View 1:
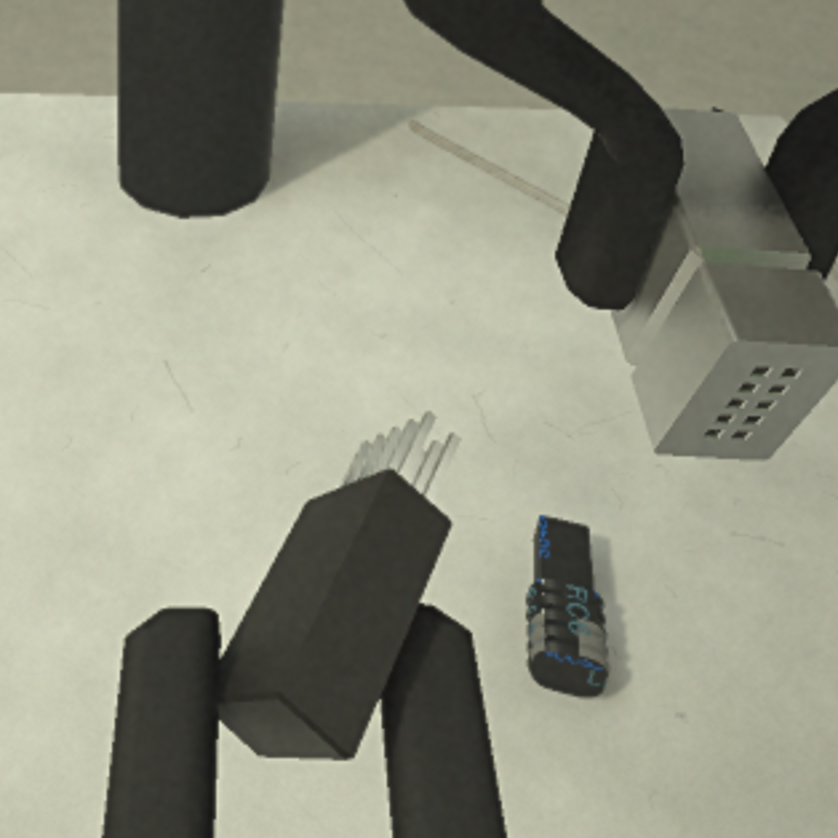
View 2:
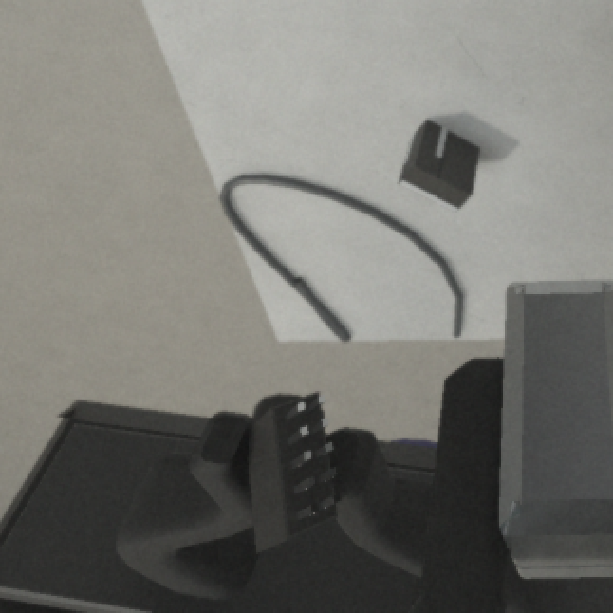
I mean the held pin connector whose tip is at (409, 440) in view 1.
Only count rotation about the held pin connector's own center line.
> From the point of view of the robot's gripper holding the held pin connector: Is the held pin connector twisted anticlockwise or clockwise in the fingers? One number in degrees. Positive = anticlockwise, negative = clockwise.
-31

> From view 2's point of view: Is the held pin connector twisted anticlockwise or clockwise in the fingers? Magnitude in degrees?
Anticlockwise, 31 deg
